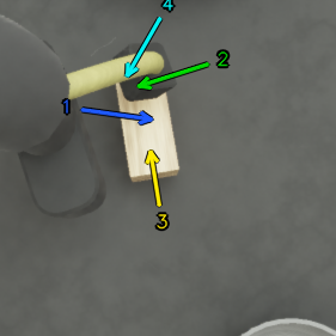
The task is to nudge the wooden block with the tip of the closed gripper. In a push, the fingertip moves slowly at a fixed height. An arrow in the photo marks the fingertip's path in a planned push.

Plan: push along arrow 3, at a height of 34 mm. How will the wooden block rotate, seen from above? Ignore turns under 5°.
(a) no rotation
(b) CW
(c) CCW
a
